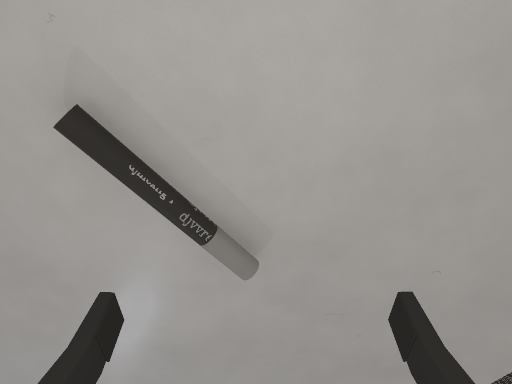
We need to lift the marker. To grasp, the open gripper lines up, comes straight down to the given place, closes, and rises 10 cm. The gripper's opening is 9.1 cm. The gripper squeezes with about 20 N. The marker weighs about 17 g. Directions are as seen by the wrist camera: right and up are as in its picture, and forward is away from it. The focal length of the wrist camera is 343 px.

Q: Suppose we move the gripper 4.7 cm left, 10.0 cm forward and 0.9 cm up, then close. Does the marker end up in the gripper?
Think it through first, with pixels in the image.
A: Open fingertips: (107, 239) and (253, 239)
Their height above the table: 0.7 cm
Way in: clear.
The fingers overlap it by 0.9 cm from their tips.
Width at the pads: 2.6 cm
Once gripped, the pads press on it head-on.
Weight: about 17 g
Center of mass: (172, 204), 3.4 cm horizontally from the middle of where it's gripped
The pads can hold that.
Answer: Yes
